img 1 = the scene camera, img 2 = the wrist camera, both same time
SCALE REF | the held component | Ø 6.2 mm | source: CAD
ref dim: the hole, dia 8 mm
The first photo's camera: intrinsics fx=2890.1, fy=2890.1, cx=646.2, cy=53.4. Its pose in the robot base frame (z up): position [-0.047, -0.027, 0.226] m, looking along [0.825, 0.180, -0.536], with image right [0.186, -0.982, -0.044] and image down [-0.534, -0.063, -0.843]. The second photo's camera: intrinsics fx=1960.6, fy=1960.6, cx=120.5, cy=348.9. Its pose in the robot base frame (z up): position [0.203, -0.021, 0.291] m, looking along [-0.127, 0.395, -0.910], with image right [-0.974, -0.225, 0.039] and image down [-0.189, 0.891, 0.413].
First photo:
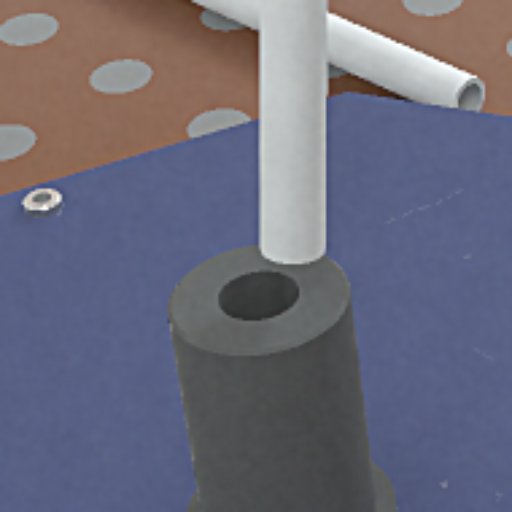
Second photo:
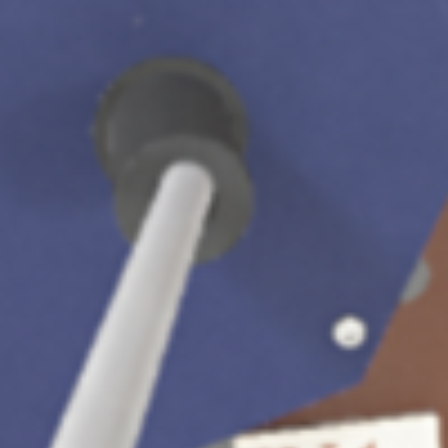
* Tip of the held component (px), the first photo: [293, 249]
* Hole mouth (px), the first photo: [258, 295]
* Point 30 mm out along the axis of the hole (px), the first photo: [220, 36]
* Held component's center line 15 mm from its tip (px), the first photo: [293, 108]
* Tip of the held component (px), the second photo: [187, 187]
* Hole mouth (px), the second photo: [184, 202]
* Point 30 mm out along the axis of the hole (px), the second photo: [202, 293]
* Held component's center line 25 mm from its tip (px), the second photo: [168, 240]
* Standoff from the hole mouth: 5 mm
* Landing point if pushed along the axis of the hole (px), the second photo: [184, 173]
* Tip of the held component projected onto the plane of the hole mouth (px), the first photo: [298, 292]
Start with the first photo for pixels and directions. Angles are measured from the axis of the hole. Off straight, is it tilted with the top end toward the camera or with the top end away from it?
Top away
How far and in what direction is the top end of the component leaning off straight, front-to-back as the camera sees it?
8° away from the camera
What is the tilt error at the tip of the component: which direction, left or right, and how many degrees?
Left, 7°
